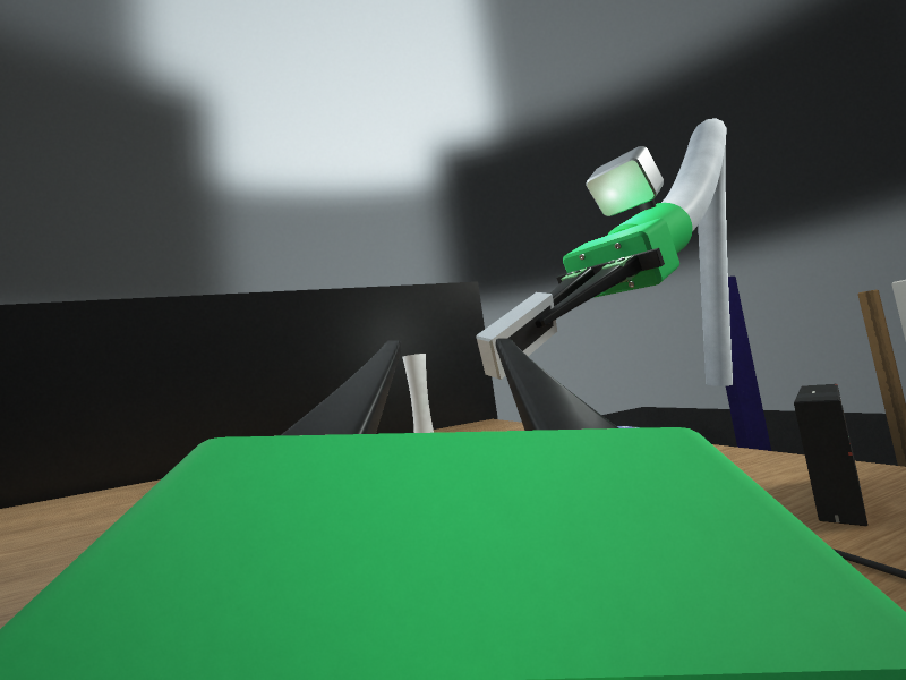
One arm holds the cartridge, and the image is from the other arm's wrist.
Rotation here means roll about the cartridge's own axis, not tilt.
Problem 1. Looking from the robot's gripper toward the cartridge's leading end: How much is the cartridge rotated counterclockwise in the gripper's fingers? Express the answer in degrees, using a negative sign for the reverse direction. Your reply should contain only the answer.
18
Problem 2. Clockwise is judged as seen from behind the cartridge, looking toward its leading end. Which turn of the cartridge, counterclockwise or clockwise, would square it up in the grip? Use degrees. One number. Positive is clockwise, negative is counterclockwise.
18
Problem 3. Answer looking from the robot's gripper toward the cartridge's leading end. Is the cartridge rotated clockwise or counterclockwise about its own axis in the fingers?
Counterclockwise
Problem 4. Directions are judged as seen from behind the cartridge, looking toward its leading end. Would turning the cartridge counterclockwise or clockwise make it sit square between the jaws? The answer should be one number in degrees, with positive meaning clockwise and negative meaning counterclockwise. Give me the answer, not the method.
18
